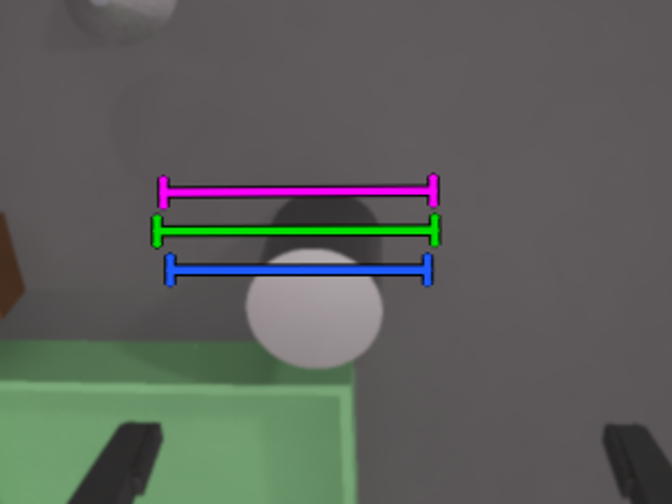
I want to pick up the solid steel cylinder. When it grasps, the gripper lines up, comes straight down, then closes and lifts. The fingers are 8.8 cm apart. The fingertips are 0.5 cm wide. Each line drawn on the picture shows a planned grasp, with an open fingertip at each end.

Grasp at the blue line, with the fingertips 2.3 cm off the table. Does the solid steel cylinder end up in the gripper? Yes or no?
Yes
